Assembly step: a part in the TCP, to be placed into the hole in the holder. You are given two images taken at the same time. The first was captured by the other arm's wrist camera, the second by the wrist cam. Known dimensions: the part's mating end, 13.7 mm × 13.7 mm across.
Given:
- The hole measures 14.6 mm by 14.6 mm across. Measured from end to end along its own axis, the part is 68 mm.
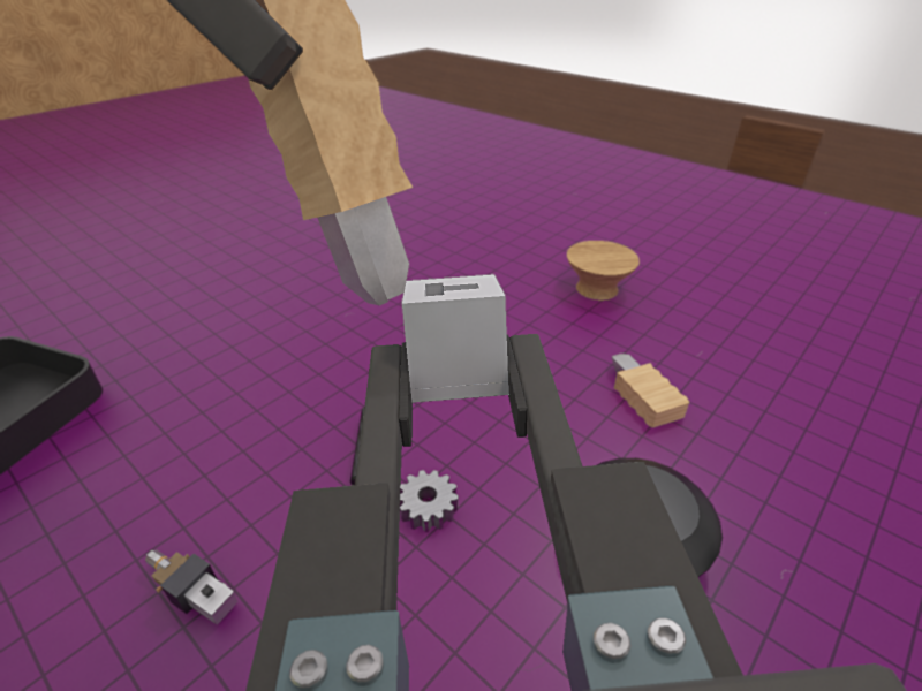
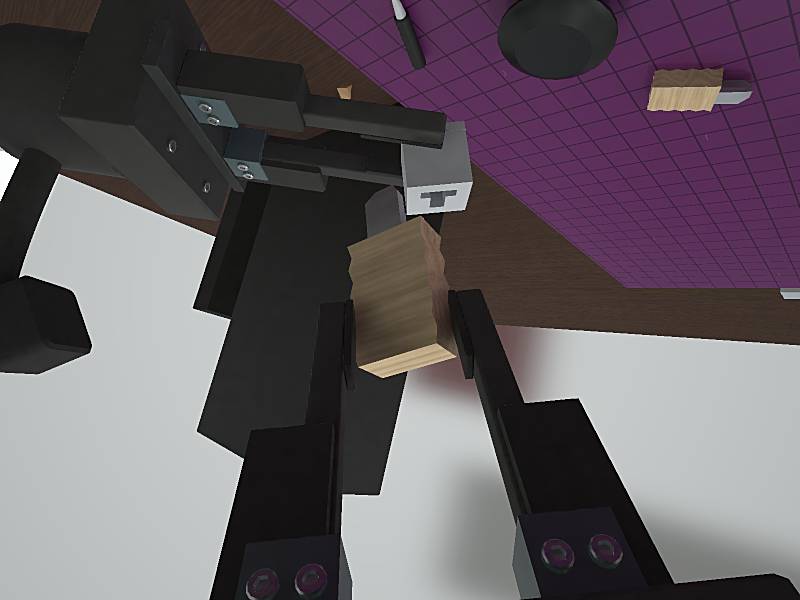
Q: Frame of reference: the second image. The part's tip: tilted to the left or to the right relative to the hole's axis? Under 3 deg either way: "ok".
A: ok
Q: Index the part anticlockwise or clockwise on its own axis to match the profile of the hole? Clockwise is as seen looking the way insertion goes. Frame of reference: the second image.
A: clockwise
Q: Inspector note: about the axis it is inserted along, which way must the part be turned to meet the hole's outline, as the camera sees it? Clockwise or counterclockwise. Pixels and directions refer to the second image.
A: clockwise
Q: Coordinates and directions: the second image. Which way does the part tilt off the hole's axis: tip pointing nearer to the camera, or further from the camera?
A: further
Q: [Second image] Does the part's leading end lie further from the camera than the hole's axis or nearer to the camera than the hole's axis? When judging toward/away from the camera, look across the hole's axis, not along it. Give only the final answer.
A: nearer
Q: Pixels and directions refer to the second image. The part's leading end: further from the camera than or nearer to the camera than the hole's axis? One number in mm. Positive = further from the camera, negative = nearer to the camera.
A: -16.9
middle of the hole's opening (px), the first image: (451,287)
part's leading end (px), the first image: (387,298)
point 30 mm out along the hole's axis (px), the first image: (443,172)
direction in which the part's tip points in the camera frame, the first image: [0.30, 0.90, 0.31]
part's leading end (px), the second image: (388,194)
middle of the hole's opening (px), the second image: (437,199)
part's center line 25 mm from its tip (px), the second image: (394,248)
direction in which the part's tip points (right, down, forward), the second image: [-0.10, -0.88, 0.47]
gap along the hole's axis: 3.4 mm
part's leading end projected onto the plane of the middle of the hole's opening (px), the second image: (388,186)
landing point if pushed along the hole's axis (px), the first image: (389,312)
